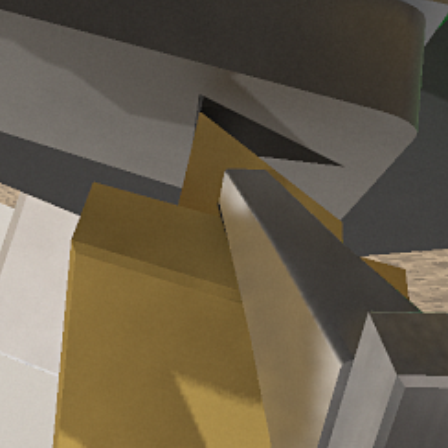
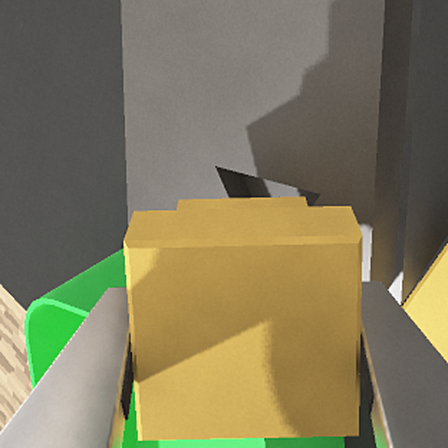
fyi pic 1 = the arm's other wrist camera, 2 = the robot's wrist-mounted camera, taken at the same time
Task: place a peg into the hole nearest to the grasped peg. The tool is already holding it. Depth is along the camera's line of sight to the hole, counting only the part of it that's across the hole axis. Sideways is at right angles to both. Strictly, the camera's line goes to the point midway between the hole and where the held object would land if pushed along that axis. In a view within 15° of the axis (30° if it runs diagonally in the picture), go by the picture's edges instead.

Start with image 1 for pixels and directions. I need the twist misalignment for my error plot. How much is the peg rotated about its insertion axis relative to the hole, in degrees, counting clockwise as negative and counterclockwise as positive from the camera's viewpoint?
2°
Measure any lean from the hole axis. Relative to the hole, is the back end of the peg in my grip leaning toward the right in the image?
Yes
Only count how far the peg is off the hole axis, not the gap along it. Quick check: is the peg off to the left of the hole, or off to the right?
It's off to the right.
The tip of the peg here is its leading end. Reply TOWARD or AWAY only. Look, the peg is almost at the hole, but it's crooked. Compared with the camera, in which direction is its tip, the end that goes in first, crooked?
AWAY
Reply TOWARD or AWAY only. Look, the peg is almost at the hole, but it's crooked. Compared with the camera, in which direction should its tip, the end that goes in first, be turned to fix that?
TOWARD
